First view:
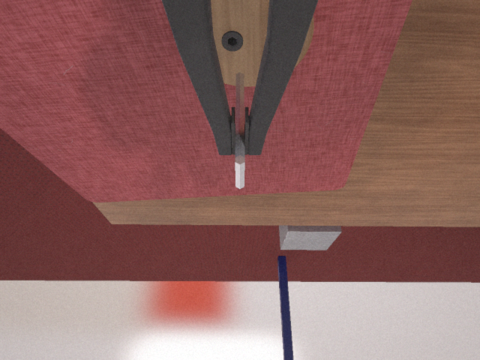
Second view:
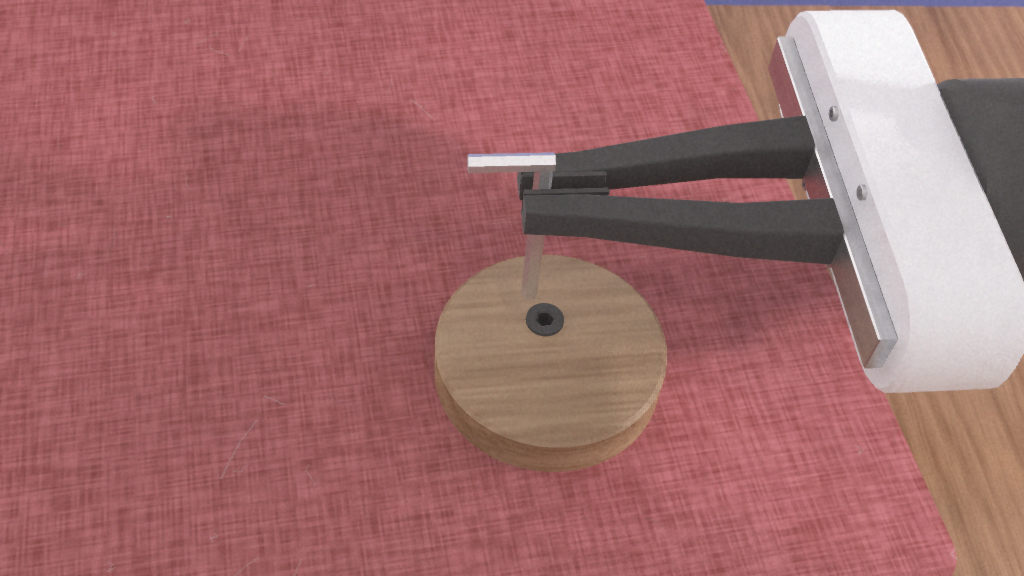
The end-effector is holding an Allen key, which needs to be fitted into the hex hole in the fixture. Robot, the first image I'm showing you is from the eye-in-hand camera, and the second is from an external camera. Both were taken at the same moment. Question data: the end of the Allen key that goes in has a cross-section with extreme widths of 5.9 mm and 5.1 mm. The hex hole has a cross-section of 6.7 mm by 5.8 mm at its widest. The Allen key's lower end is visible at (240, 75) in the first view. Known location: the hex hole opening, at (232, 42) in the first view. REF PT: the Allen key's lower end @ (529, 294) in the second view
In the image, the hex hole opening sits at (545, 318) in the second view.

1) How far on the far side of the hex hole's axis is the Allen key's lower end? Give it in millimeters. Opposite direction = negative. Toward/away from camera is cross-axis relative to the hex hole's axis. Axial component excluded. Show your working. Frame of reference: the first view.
The first view: tip at (240, 75), hex hole at (232, 42)
The second view: tip at (529, 294), hex hole at (545, 318)
Let g be the gap along the axis, d the offset away from the first view's camera, and s the offset to the right in the first view
s ≈ 5.1 mm
In the first view it looks 19.3 mm out along the axis: 0.58 g + 0.81 d - 0.02 s = 19.3
In the second view it looks 7.6 mm out along the axis: 0.59 g - 0.16 d - 0.79 s = 7.6
Solving: g = 21.9 mm, d = 8.2 mm
=> 8.2

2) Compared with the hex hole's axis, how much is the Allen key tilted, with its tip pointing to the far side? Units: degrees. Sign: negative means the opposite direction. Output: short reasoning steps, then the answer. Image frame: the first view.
If it were straight, the Allen key would be seen about 41° from end-on
It's seen about 41° from end-on
Its tail end leans 41 - 41 = 0°
=> 0

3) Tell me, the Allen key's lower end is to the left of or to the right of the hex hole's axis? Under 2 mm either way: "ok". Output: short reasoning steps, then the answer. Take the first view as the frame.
Tip at (240, 75), hex hole at (232, 42)
Gap along the axis ≈ 22.1 mm
Pushed straight in, it lands at (240, 52)
Its miss has a component of 7.7 px right
Scale that way ≈ 1.5 px/mm
Offset = 7.7 / 1.5 = 5.1 mm
=> right
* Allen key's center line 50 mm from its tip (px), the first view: (240, 137)
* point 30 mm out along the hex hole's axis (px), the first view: (231, 73)
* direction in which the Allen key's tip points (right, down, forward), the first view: [0.00, -0.86, 0.51]
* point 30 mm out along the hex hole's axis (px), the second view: (552, 268)
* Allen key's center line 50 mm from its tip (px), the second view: (540, 199)
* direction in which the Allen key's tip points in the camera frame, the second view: [-0.06, 0.60, 0.80]
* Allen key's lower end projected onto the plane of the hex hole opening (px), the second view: (524, 330)

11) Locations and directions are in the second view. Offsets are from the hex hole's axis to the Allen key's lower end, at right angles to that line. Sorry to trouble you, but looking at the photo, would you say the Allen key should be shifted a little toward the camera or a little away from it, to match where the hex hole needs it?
away
